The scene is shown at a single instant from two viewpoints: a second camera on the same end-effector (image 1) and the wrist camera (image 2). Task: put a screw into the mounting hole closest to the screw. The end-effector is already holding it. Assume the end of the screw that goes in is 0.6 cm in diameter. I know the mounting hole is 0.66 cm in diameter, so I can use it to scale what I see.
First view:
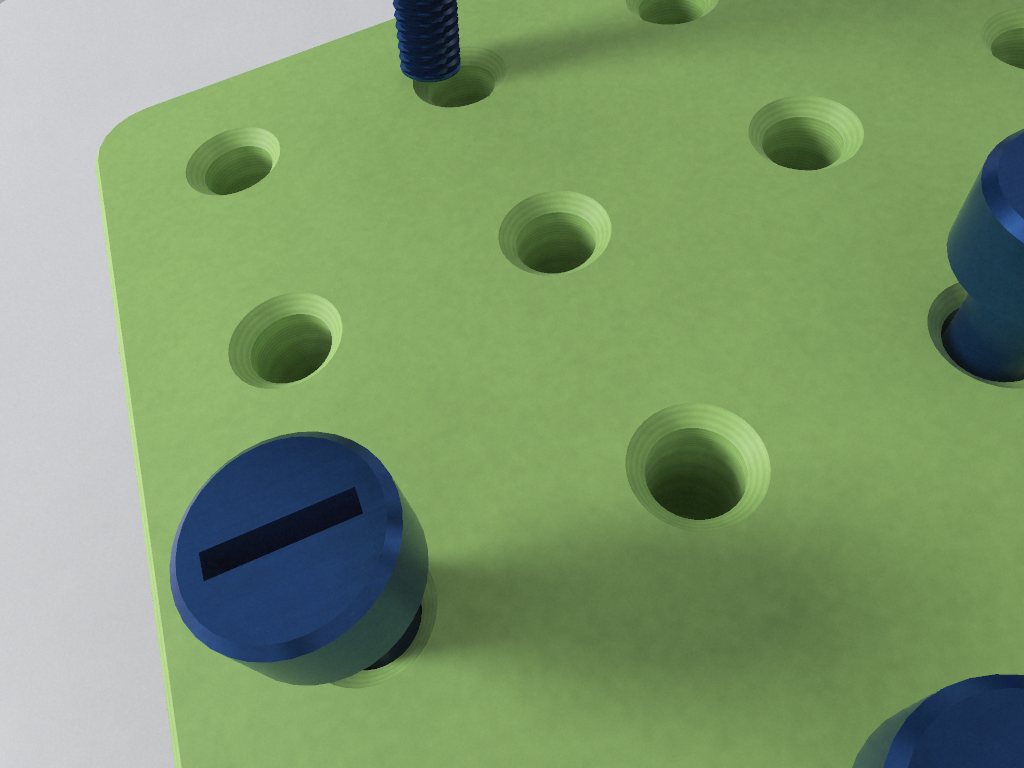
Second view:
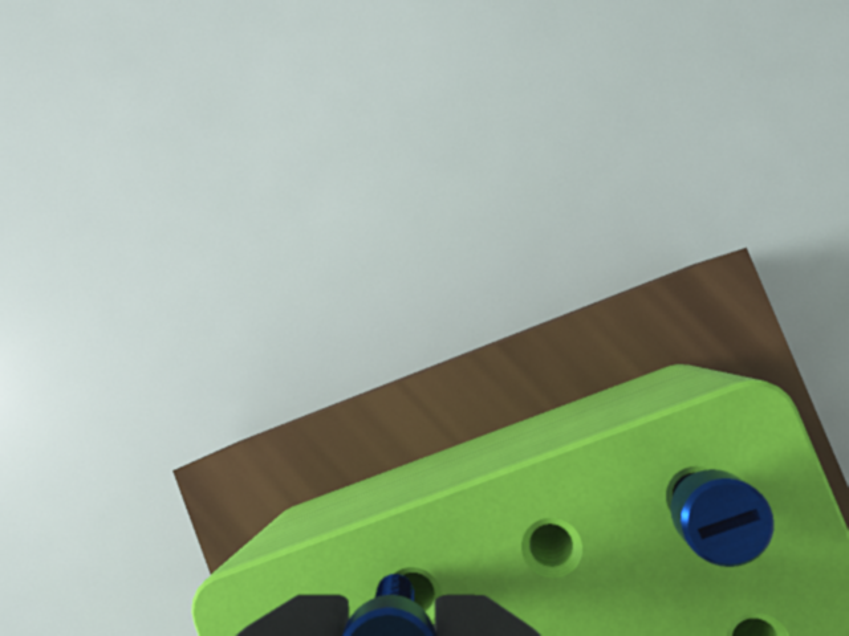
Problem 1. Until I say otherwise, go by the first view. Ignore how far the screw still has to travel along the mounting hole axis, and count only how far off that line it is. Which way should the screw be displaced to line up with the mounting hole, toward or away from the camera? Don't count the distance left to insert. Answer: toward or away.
toward

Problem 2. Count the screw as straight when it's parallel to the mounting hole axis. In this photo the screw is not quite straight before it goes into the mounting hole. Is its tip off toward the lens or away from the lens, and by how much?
Toward the lens, 7°

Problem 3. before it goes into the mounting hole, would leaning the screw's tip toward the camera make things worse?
yes

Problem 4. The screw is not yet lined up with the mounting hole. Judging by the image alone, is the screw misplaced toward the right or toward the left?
Toward the left

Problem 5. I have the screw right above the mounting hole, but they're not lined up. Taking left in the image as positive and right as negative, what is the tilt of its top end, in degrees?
-9°

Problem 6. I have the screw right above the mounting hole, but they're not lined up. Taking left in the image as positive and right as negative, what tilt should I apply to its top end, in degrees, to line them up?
9°

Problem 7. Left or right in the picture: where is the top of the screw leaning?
Right
